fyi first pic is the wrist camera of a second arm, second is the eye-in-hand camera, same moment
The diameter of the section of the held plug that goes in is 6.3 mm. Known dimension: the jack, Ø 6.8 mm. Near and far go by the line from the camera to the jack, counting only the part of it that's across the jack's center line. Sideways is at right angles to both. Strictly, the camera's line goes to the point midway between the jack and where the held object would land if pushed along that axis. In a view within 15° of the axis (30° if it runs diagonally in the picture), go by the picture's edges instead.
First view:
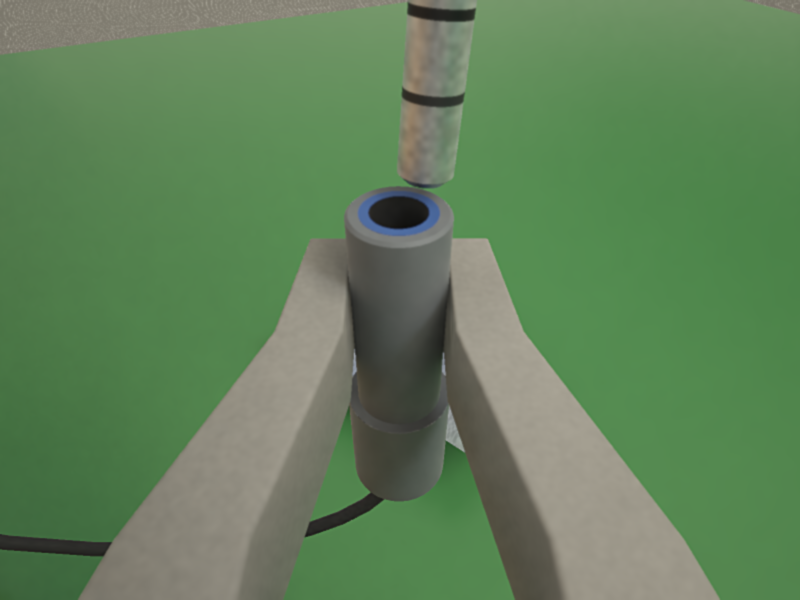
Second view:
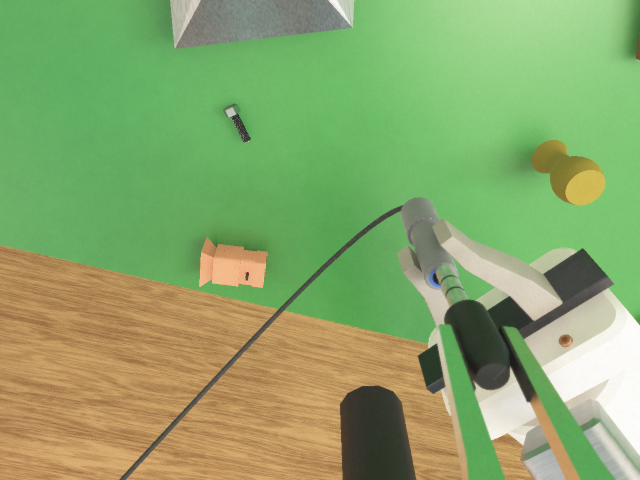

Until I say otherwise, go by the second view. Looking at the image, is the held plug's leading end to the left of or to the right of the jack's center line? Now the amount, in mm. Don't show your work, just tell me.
right, 2 mm
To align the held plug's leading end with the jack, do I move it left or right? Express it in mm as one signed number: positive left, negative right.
2
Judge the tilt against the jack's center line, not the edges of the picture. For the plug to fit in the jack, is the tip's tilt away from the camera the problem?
Yes
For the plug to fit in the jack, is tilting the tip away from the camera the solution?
No
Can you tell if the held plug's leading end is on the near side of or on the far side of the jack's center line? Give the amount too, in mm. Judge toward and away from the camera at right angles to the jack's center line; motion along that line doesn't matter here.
near side, 4 mm
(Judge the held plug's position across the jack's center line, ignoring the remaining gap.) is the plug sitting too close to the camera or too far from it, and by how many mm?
too close to the camera, 4 mm
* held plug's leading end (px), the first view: (424, 180)
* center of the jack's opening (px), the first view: (398, 212)
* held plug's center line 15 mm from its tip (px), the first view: (439, 33)
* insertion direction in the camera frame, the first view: [0.00, 0.74, 0.67]
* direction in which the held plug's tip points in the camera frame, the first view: [-0.06, 0.80, 0.59]
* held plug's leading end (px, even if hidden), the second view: (444, 270)
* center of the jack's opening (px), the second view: (441, 277)
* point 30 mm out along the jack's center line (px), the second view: (463, 333)
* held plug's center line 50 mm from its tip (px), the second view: (485, 361)
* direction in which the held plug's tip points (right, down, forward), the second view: [0.02, -0.41, 0.91]
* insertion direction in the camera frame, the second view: [0.00, -0.52, 0.86]
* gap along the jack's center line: 2 mm
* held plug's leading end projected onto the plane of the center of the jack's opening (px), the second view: (442, 267)
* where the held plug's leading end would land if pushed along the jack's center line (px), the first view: (423, 197)
